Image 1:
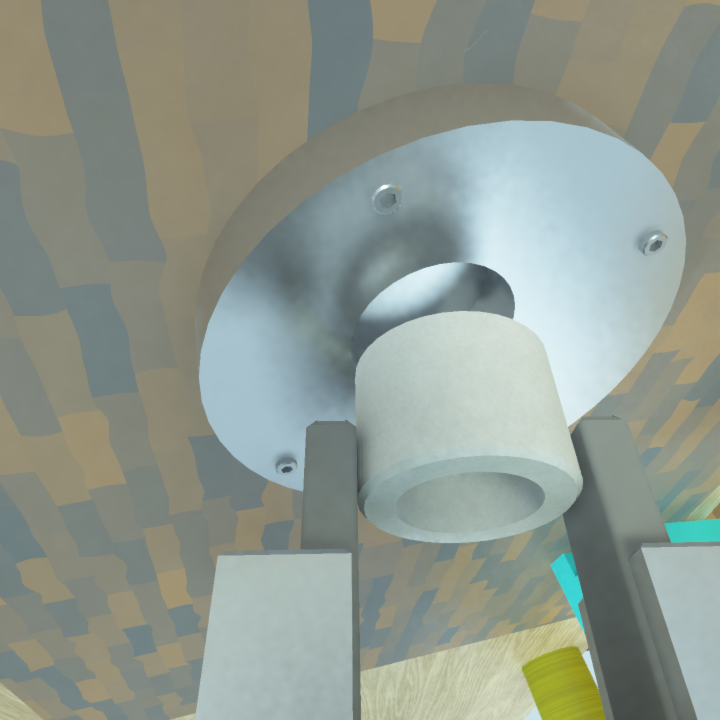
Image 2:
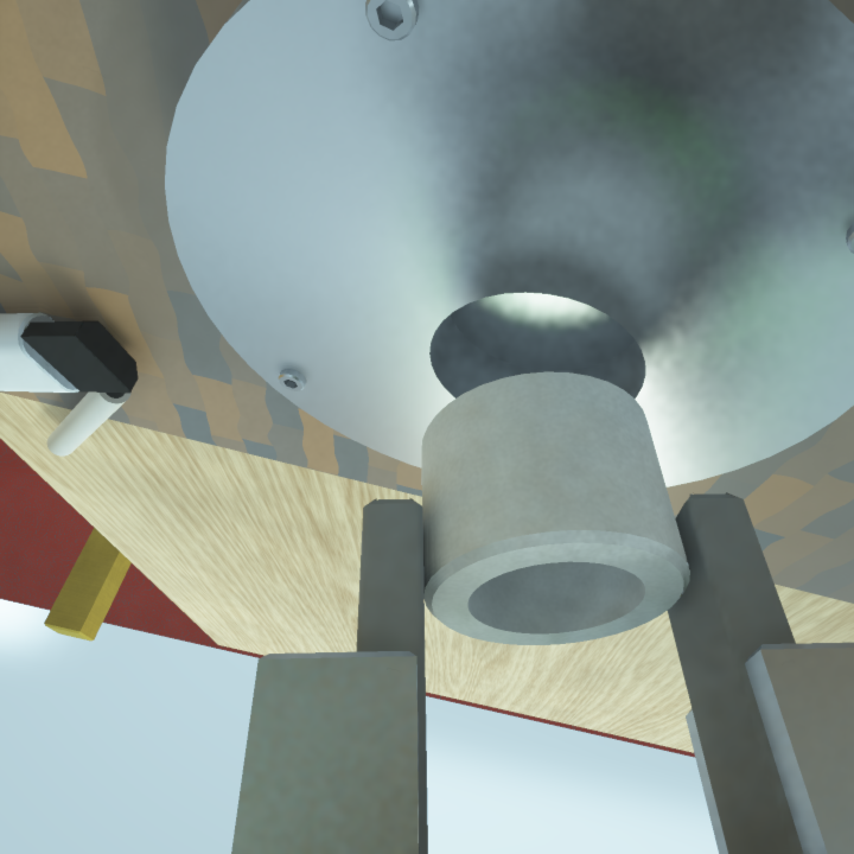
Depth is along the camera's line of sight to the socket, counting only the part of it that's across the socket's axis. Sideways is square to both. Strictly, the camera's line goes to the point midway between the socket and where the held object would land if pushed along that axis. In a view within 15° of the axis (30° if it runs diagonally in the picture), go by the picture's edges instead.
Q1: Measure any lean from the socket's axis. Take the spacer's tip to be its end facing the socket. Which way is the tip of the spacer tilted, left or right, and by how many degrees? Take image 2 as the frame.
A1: Left, 13 degrees
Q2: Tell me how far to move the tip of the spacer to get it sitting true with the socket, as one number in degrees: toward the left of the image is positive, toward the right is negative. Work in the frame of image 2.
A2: -13°
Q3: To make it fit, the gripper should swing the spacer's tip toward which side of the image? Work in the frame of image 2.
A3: Right
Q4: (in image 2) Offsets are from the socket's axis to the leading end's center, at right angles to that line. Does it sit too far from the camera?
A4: Yes.
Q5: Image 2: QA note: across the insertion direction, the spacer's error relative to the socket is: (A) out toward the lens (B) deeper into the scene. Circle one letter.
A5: B
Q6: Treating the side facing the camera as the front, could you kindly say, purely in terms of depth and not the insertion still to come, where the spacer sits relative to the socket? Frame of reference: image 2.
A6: Behind it
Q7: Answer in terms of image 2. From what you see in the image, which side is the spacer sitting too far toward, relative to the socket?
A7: The right
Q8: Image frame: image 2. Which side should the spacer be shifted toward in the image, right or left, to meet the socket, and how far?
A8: Left, 2 mm
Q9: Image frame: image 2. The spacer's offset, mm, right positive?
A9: 2 mm
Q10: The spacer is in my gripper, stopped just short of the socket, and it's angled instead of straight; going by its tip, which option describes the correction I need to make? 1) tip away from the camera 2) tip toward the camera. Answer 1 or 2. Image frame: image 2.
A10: 2
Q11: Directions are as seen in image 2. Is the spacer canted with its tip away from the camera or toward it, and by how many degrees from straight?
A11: Tip away from the camera, 5°
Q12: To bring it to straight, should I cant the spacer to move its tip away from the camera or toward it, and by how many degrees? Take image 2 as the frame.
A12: Tip toward the camera, 5°
